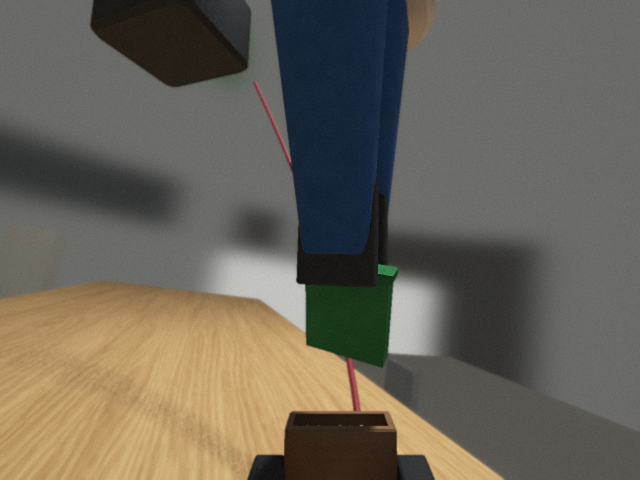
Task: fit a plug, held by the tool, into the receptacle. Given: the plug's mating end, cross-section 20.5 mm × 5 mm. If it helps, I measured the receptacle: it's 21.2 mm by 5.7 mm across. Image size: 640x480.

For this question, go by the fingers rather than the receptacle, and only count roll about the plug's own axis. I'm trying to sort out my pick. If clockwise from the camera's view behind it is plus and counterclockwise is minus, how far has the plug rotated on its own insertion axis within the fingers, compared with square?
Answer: 4°
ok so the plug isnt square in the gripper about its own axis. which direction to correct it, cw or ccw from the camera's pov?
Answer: ccw
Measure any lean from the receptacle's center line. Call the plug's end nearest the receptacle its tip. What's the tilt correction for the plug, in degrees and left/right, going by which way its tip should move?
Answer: 2° right
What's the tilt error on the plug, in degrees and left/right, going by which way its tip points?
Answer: 2° left
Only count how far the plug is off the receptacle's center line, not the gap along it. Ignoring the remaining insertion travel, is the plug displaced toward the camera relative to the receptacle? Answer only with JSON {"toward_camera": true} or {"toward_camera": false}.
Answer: {"toward_camera": false}
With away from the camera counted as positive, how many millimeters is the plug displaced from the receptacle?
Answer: 5.9 mm
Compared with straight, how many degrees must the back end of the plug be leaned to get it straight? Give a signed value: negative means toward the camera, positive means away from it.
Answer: +22°
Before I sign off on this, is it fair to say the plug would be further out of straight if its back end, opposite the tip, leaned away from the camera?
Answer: No
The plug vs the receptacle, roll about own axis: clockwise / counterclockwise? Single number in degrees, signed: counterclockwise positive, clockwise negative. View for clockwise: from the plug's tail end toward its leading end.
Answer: -24
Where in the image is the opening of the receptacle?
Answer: [340, 419]
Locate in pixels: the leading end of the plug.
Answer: [345, 351]
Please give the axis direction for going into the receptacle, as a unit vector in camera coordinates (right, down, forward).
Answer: [0.00, 0.99, -0.12]
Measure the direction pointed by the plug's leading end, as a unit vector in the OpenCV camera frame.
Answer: [-0.01, 0.96, 0.27]
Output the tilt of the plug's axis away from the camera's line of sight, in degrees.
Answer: 53°
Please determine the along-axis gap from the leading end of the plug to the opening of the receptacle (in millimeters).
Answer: 13.7 mm
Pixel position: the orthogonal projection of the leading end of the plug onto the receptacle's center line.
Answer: [339, 357]
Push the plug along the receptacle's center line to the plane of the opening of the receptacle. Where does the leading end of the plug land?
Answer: [346, 407]
